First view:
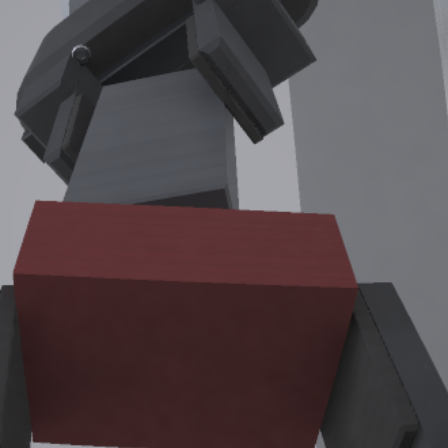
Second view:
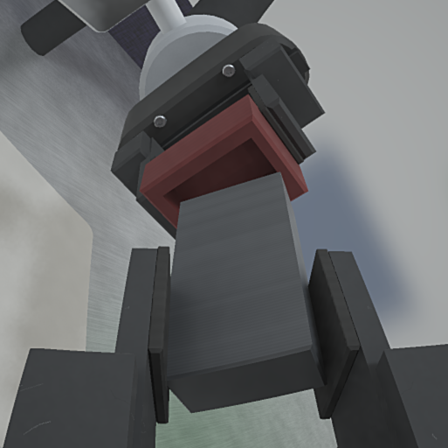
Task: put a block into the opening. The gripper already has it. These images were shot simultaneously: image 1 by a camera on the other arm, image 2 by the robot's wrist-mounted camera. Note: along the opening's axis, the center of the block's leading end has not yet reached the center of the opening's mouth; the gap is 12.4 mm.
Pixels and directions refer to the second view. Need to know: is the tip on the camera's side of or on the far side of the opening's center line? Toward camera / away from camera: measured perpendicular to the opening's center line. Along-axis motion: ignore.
Camera's side

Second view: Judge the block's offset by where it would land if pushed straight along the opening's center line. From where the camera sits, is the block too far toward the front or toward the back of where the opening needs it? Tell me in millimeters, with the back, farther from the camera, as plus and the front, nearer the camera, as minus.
-2.0 mm

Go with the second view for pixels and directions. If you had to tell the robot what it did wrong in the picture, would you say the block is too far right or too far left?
I'd say it's too far right.

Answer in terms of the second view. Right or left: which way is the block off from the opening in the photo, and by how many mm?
Right, 3.5 mm

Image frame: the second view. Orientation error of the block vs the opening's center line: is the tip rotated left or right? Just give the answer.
Right

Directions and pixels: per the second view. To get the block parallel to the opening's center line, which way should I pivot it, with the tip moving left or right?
Left

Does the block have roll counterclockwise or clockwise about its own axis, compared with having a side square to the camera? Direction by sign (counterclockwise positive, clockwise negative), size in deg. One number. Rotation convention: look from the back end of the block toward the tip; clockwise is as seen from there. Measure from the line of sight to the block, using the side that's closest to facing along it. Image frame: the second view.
17

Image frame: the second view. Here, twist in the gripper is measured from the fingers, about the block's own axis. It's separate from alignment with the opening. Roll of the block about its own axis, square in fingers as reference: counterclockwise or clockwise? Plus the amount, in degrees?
Counterclockwise, 24 degrees

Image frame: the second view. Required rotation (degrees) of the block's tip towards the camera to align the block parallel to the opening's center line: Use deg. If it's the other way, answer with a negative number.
-1

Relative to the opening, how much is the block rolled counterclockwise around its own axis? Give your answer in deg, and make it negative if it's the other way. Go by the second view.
-16

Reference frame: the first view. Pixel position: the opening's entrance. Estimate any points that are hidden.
[177, 284]

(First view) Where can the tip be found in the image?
[150, 234]

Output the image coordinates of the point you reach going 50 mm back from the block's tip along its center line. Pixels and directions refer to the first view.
[167, 105]

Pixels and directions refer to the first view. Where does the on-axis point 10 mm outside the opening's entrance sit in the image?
[177, 243]

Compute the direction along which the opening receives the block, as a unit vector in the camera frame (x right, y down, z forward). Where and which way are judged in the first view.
[0.00, 0.55, -0.83]

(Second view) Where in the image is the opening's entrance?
[223, 188]

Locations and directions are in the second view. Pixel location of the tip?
[237, 205]

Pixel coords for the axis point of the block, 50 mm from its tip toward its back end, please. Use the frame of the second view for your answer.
[244, 371]

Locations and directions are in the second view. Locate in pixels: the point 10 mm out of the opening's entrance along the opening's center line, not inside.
[224, 208]

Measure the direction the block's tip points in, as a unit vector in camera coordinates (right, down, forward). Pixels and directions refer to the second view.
[-0.04, -0.60, 0.80]

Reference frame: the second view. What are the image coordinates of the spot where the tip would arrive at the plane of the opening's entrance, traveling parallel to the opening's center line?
[235, 181]

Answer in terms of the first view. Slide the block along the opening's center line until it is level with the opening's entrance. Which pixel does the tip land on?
[148, 283]
